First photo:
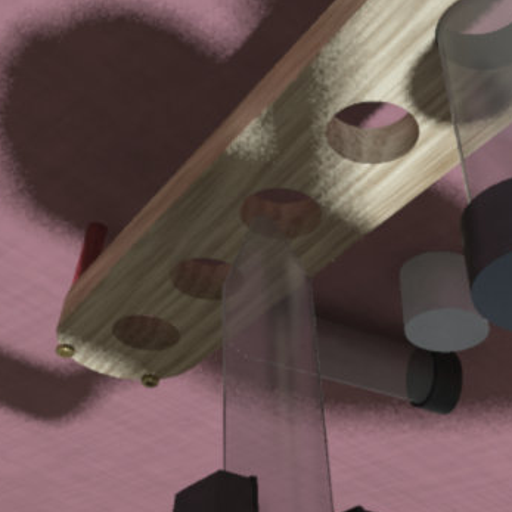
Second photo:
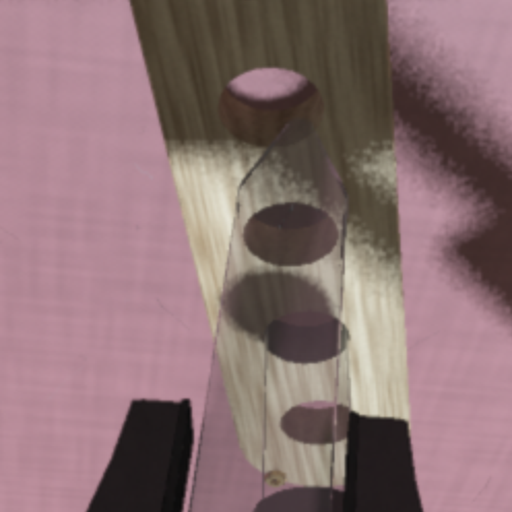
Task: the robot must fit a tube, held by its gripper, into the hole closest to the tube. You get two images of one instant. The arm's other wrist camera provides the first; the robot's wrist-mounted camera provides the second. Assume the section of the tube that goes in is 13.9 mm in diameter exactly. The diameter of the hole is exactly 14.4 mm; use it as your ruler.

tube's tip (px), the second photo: x=300, y=127
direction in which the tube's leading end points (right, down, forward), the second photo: [0.07, -0.69, 0.72]
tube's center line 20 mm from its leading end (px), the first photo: x=269, y=334
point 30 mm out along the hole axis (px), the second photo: x=268, y=283

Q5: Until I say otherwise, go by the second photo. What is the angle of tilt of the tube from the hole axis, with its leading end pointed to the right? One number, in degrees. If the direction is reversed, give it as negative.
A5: +5

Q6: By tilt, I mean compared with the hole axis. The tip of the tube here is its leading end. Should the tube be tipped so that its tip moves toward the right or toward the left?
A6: Its tip should move toward the left.
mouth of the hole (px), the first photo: x=280, y=214

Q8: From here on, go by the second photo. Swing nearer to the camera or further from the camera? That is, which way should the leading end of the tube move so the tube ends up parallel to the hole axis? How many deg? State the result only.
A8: 3 degrees further
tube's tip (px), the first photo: x=263, y=220
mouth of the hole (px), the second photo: x=271, y=109
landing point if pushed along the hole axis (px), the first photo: x=264, y=204
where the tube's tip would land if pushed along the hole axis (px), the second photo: x=299, y=110
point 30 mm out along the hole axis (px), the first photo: x=273, y=388
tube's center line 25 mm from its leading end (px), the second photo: x=284, y=280

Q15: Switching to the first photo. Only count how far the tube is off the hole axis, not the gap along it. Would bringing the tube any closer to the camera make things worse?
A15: Yes

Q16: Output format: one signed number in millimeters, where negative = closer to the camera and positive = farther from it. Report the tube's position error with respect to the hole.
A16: -3
